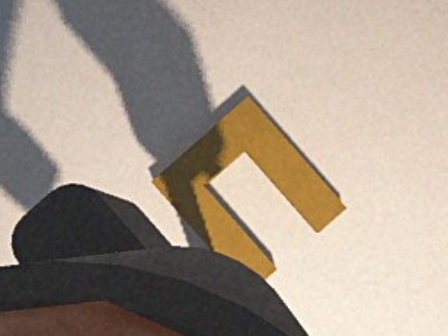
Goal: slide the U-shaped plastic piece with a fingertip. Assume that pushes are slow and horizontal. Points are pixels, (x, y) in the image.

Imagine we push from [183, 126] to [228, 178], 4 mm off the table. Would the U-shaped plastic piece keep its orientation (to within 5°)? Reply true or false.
true
